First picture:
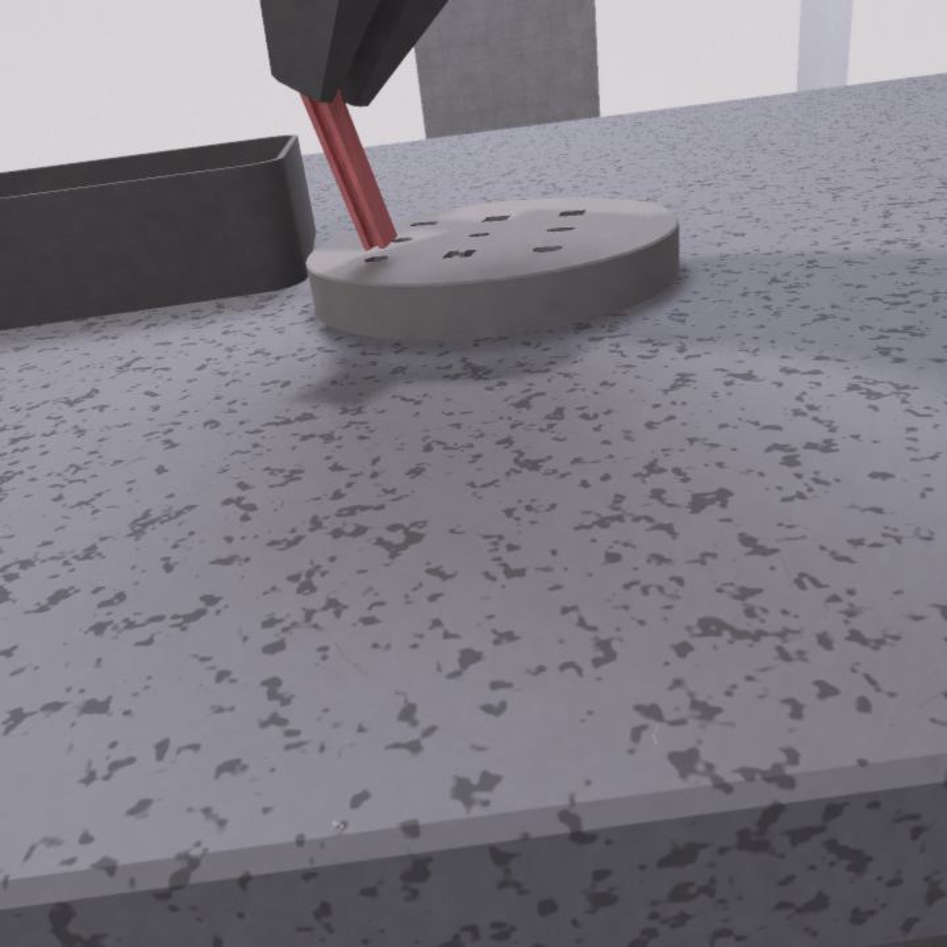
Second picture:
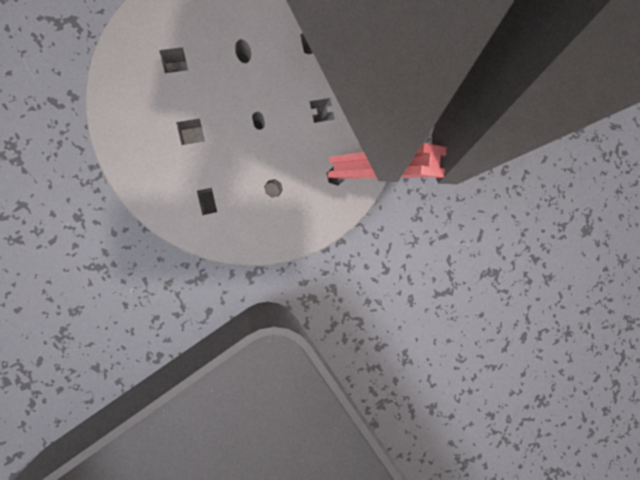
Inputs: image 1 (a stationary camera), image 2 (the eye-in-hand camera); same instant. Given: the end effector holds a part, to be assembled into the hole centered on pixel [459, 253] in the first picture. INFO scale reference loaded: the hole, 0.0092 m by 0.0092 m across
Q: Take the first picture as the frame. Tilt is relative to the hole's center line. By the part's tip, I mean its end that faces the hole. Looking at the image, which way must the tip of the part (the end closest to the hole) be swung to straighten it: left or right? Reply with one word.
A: left

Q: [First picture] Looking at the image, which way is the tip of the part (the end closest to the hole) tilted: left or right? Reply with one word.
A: right

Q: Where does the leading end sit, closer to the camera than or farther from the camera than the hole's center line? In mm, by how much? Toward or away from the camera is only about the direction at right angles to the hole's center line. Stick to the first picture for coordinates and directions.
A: 7.9 mm farther

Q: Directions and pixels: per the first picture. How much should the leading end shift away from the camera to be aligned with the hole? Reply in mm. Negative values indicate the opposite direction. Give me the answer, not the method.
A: -7.9

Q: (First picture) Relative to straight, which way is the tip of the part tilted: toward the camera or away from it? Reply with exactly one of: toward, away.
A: away

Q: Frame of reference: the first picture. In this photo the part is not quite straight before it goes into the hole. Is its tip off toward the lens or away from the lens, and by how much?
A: Away from the lens, 8°

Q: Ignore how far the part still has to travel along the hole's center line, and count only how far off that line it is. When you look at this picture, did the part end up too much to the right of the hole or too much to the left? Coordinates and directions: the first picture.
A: left

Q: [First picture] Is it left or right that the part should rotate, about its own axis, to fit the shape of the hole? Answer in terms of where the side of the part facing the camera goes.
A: Right

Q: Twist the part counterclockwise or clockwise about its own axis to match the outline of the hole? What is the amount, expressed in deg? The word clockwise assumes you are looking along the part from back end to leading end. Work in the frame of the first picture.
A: 15° counterclockwise
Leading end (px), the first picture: [381, 243]
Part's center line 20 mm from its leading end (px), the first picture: [356, 183]
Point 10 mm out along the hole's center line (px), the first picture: [455, 221]
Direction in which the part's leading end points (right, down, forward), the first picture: [0.31, 0.77, 0.56]
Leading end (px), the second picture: [337, 168]
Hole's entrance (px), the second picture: [322, 110]
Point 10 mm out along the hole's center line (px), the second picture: [327, 102]
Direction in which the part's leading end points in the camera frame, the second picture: [-0.40, -0.14, 0.90]
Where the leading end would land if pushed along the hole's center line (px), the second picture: [334, 170]
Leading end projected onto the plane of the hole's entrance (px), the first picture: [383, 258]

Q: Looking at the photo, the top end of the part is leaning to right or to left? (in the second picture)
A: right

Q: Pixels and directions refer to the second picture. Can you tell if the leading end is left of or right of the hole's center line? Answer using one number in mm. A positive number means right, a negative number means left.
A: 5.4

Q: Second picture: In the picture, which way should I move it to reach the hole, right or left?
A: left
